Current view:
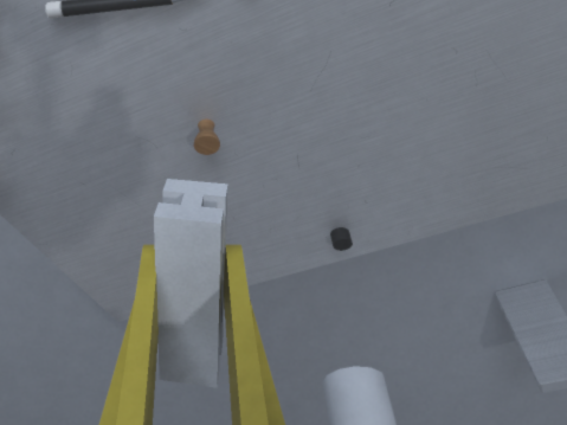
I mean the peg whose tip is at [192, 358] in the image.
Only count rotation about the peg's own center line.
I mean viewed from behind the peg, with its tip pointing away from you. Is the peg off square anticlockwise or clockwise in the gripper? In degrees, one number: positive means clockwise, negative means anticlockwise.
9
